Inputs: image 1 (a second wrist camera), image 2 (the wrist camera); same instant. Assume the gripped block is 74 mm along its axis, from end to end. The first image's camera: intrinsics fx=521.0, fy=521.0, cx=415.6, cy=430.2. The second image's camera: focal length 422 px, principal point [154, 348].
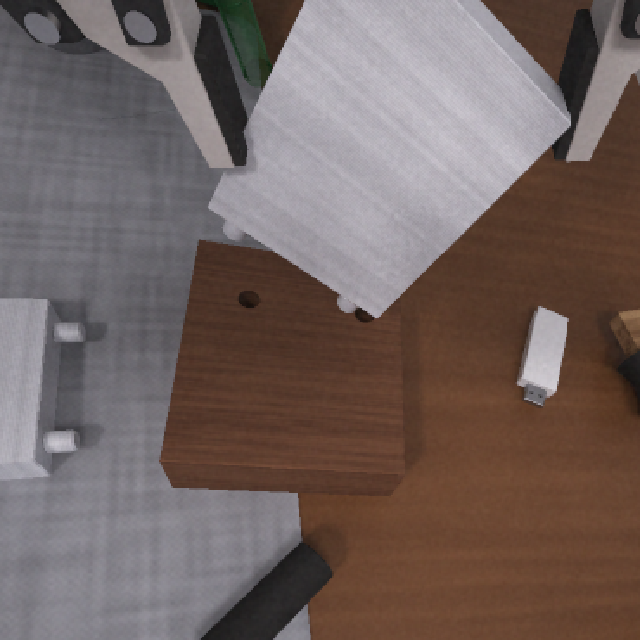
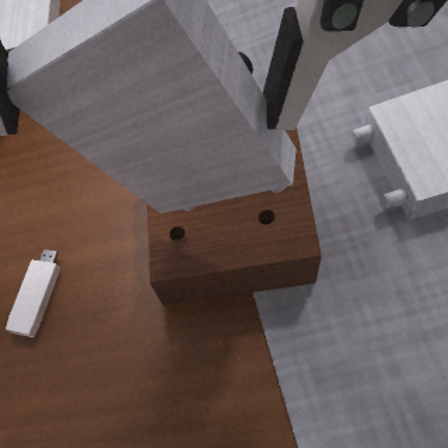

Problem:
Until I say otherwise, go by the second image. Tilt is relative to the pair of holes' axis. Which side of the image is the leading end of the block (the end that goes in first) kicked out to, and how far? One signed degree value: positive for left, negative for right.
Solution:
-23°
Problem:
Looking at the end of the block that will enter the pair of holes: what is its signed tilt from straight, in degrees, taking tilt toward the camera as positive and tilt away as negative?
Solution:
-3°
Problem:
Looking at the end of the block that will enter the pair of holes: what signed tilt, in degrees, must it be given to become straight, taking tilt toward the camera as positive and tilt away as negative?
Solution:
3°
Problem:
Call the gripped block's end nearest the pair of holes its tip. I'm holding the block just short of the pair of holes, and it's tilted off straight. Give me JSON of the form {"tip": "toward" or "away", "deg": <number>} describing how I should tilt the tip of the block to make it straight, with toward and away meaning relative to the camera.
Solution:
{"tip": "toward", "deg": 3}
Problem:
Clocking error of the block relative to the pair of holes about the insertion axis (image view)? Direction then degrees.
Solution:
CW 14 deg
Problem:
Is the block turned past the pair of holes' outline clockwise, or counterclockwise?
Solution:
clockwise
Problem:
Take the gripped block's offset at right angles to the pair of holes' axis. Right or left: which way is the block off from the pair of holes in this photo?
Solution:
It's off to the right.
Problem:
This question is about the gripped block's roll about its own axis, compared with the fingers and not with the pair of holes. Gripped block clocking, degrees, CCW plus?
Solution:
-12°
